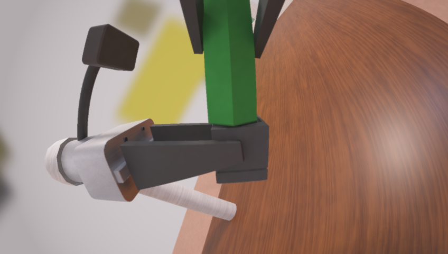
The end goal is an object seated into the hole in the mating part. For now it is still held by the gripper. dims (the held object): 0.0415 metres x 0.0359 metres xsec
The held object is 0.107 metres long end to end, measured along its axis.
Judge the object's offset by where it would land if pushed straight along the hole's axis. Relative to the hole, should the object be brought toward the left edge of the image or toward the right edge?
It should be brought toward the right edge.
